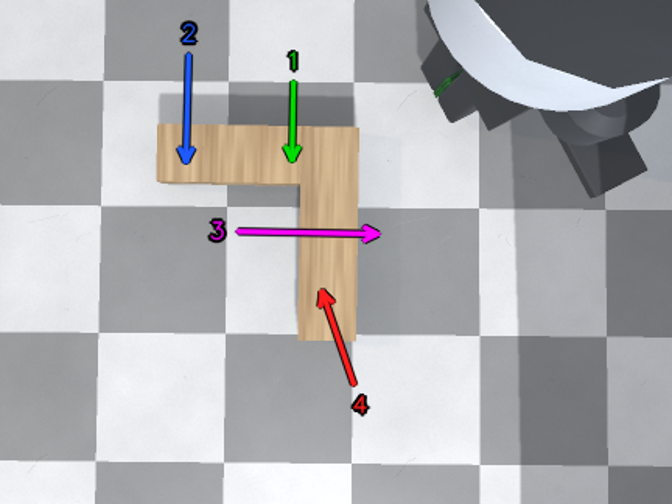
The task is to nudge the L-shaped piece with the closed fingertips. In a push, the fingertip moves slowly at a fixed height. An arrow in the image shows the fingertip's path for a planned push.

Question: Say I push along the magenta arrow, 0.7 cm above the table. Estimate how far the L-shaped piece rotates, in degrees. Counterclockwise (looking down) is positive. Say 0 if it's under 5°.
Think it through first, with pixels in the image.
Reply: The push goes from (238, 231) to (377, 234).
In the image, it goes mostly right.
The center of mass is at (288, 201).
The push's line passes below the center of mass.
Pushing right, below the center of mass, turns it counterclockwise.
Answer: 28
